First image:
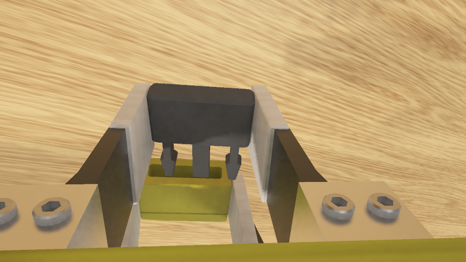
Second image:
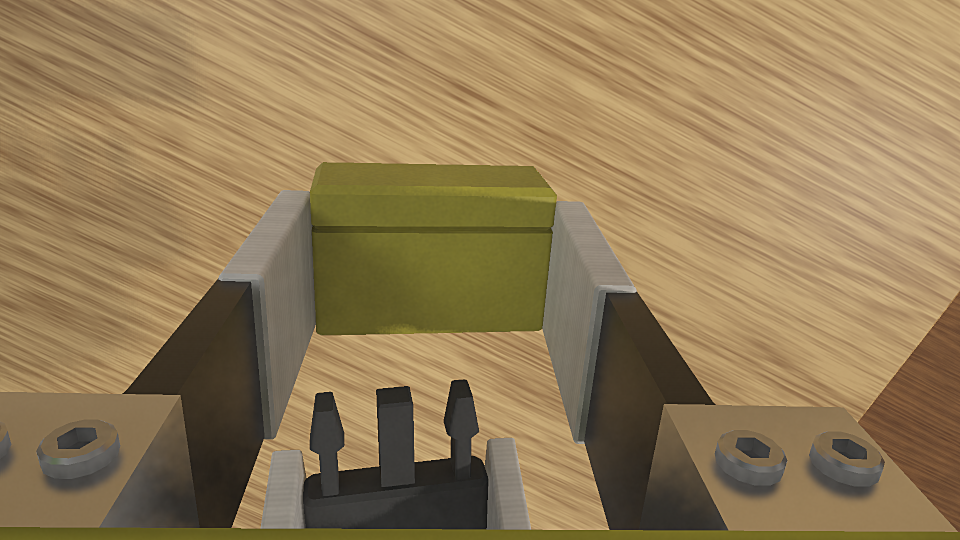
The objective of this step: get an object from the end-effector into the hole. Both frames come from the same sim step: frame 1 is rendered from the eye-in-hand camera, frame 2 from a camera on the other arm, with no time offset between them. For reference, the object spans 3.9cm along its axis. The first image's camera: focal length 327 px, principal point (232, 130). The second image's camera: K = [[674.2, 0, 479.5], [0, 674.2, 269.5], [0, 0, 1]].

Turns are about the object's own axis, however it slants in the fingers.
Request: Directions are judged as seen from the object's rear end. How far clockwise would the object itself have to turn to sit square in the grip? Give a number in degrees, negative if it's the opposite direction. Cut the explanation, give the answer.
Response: -5

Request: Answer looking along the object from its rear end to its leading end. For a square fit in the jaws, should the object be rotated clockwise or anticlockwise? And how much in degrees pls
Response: anticlockwise, 5°

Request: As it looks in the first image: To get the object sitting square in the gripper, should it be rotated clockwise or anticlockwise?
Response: anticlockwise

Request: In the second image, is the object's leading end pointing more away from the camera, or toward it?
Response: toward
